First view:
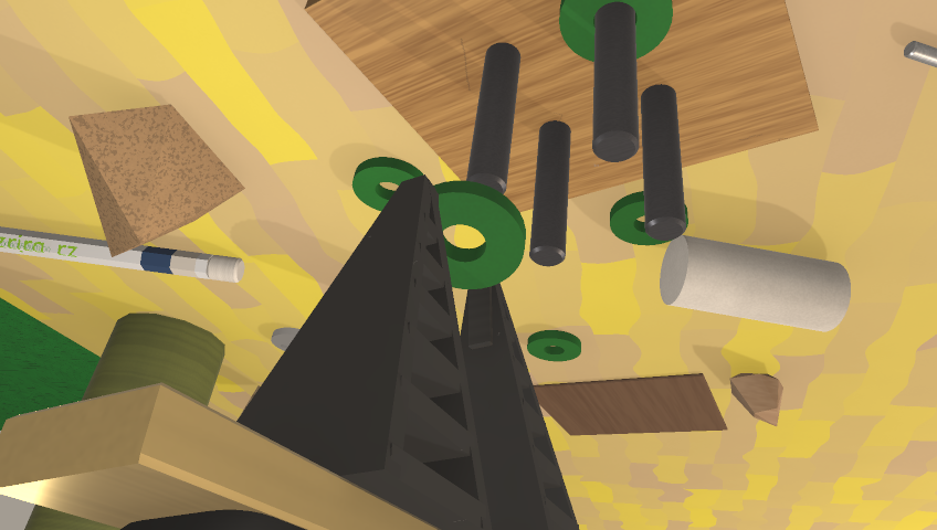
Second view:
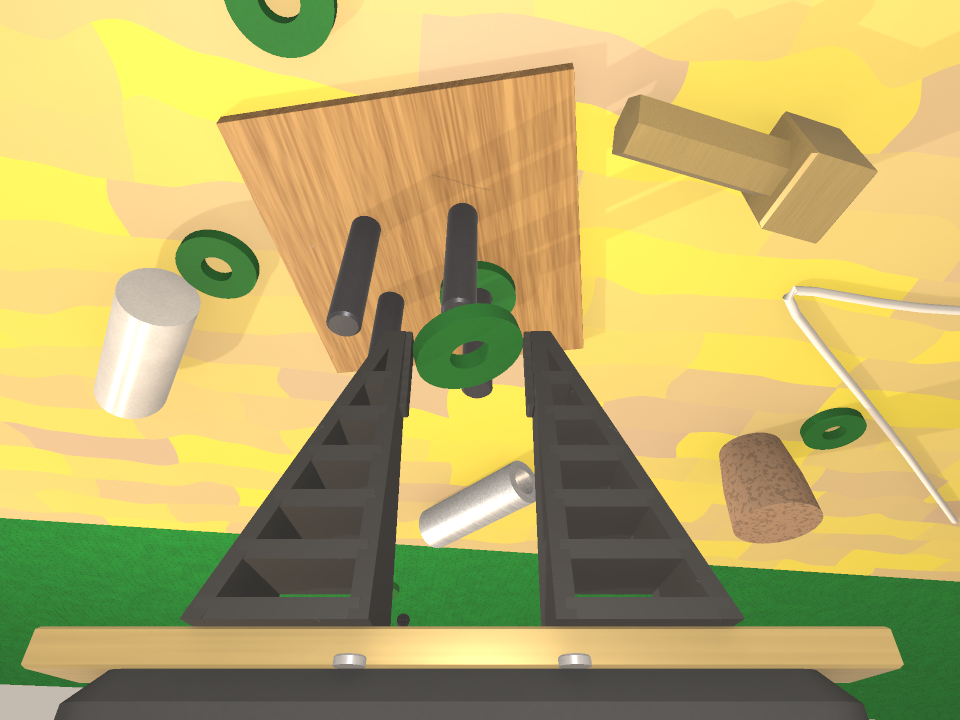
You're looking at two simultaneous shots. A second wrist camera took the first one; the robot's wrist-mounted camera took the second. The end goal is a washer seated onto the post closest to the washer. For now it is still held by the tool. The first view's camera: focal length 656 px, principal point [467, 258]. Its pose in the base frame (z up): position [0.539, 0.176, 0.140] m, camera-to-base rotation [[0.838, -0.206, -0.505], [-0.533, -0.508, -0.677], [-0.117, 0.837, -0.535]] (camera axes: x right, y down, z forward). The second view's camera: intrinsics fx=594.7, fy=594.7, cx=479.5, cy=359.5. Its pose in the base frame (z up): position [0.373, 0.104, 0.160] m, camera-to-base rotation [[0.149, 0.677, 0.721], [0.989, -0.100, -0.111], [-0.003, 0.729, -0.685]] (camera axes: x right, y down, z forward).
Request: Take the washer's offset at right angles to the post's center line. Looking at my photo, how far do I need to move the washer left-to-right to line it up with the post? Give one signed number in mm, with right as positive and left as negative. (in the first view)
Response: +3 mm
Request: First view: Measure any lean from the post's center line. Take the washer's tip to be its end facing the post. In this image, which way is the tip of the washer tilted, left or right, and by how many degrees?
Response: Right, 2 degrees
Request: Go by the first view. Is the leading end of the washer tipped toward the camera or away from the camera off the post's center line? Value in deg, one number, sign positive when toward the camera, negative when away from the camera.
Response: -17
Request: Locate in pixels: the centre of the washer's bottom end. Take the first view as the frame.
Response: [465, 230]
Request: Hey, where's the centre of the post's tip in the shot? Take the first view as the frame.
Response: [485, 189]
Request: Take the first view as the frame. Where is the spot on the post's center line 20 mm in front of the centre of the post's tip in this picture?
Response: [475, 265]
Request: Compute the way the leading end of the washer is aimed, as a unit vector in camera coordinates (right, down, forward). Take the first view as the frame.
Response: [0.14, -0.64, 0.75]
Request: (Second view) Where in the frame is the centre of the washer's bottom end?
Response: [465, 340]
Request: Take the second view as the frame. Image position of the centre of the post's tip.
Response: [458, 313]
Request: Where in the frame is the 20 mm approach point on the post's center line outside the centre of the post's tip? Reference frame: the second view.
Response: [456, 372]
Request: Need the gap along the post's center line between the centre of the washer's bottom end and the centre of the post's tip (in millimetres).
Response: 12 mm
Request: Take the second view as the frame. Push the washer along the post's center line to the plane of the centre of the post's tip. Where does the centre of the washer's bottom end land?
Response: [466, 306]
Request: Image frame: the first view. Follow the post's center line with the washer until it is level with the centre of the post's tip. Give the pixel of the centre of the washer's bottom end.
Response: [472, 185]
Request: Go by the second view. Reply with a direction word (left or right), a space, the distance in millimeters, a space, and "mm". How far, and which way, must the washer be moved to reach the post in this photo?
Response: left 2 mm
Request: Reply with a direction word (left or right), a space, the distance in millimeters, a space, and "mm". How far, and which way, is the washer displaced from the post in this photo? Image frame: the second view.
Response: right 2 mm
